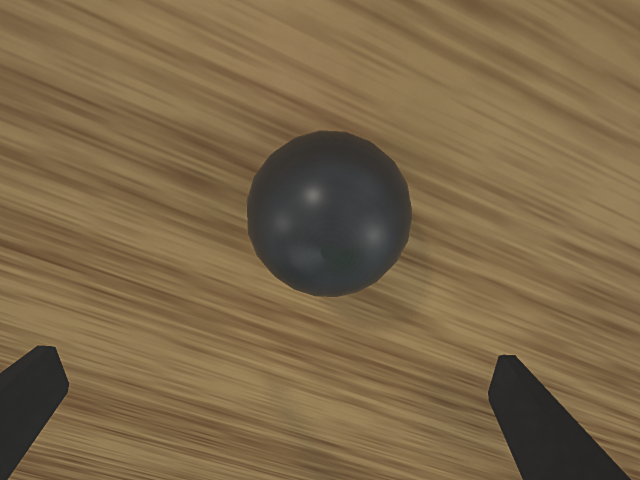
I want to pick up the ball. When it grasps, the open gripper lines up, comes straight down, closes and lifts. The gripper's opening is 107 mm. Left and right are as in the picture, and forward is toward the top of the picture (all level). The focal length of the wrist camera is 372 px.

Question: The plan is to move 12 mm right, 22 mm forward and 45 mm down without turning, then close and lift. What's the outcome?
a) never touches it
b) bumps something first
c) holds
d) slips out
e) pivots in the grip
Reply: c

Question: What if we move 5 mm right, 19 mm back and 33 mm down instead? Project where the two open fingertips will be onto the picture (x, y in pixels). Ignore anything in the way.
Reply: (153, 336) and (457, 342)

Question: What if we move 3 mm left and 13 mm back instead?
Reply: (64, 401) and (471, 409)

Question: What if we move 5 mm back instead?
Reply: (68, 380) and (489, 388)

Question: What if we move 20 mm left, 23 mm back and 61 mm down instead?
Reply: (123, 299) and (375, 304)

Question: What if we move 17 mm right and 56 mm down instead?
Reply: (199, 258) and (478, 264)
